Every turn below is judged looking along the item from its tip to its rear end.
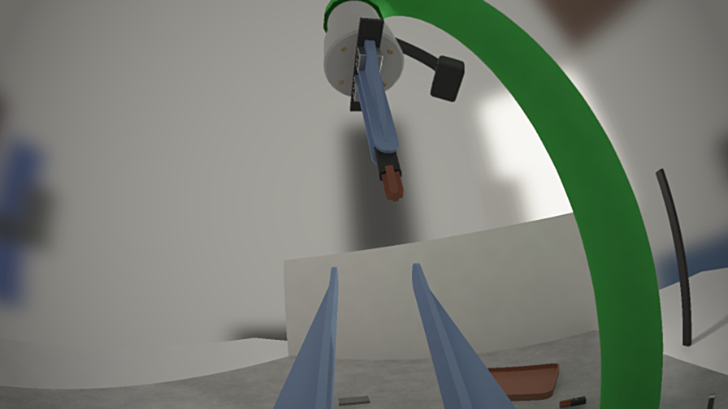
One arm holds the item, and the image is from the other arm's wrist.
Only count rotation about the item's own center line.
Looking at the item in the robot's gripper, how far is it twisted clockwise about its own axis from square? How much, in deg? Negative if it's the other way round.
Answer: -16
